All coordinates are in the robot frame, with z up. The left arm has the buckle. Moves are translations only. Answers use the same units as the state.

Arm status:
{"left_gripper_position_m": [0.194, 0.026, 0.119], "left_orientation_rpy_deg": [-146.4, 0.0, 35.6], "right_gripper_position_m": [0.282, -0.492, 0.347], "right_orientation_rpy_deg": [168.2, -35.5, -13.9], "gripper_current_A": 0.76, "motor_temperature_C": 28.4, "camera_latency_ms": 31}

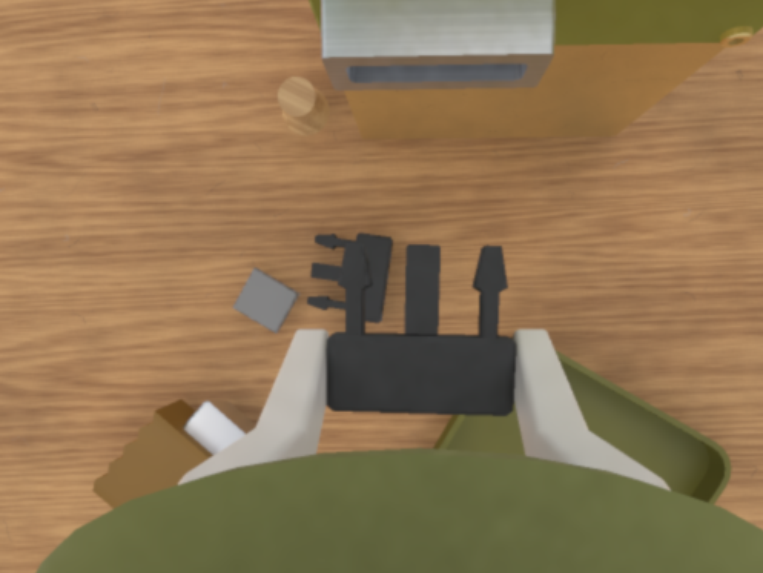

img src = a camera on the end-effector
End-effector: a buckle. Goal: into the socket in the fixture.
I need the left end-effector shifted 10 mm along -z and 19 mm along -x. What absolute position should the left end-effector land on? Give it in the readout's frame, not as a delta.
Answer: [0.175, 0.026, 0.109]
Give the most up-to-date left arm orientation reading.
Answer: [-146.4, 0.0, 35.6]
